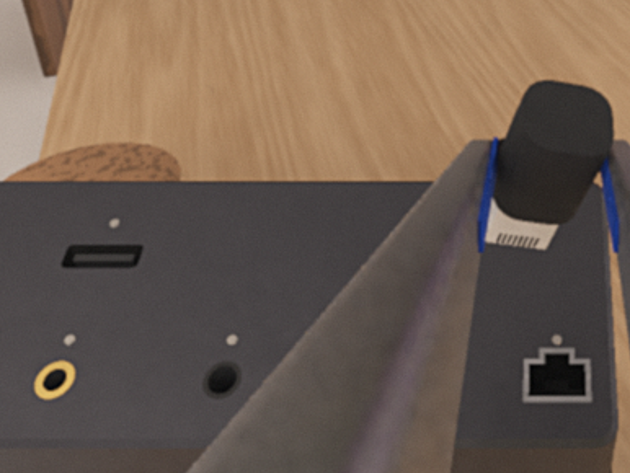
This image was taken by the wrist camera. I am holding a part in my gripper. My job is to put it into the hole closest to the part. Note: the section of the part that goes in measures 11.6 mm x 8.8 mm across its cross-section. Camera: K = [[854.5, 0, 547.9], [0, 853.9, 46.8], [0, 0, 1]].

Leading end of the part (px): [515, 230]
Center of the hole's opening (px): [557, 379]
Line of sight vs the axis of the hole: 21°
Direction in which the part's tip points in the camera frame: [-0.26, 0.64, 0.72]
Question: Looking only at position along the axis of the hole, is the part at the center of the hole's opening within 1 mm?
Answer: No
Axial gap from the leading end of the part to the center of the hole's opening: 35.3 mm
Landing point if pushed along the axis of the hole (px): [519, 312]
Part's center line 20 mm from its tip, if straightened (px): [511, 170]
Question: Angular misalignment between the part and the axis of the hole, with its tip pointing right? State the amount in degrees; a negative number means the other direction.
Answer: -15
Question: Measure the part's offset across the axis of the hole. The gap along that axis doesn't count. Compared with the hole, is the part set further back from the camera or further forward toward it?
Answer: Further back
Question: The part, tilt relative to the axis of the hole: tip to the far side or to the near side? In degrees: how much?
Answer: 1° to the far side
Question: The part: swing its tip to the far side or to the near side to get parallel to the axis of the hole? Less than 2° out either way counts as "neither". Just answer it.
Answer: neither
